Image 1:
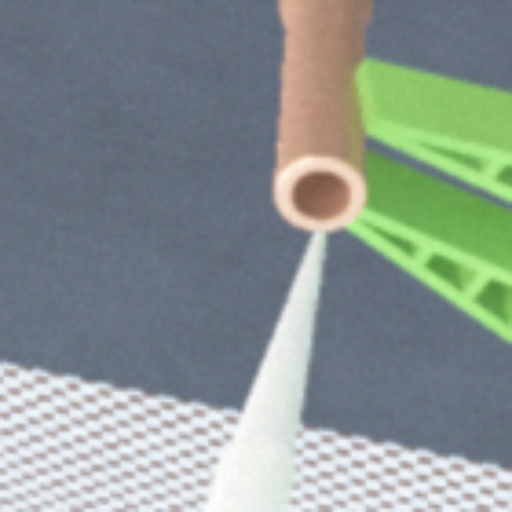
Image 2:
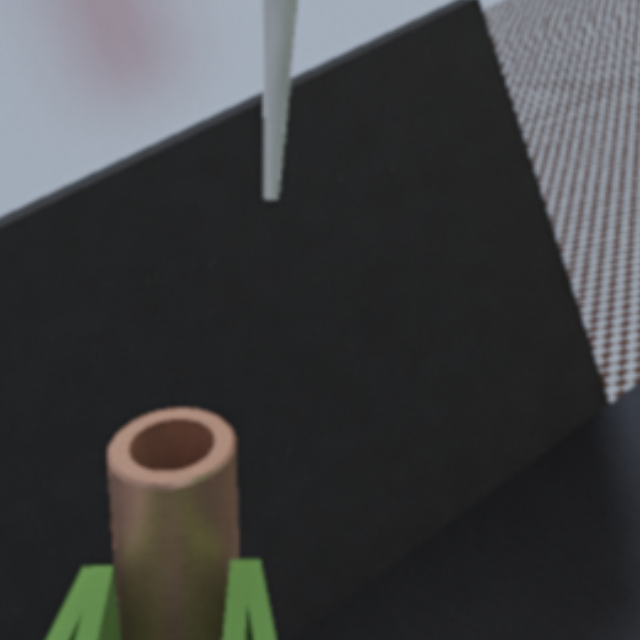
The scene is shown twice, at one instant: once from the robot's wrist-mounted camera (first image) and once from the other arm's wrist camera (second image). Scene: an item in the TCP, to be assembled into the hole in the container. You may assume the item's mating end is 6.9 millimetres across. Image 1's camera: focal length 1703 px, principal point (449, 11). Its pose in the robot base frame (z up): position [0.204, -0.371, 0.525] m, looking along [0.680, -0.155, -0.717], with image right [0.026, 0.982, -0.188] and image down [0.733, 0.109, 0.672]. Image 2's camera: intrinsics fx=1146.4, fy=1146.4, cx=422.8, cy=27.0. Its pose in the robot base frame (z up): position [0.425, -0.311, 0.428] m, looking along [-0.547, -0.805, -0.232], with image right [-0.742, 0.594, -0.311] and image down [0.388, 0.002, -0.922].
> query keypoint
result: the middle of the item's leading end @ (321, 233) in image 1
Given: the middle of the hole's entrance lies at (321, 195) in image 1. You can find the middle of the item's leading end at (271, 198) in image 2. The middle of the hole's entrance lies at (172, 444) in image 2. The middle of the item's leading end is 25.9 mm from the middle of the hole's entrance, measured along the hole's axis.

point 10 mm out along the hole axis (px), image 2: (168, 362)
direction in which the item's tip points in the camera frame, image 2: [-0.06, 0.99, 0.11]
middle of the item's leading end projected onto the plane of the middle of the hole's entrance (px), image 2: (275, 407)
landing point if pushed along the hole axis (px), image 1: (324, 125)

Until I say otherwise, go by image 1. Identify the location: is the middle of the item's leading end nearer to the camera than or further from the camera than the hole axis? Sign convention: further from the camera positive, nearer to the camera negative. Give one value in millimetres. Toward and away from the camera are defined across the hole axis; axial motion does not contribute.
-12

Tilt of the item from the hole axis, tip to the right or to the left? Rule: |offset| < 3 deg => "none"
right

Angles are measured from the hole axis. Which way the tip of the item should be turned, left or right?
It should be turned to the left.

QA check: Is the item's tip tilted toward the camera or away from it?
The tip is tilted 7° away from the camera.
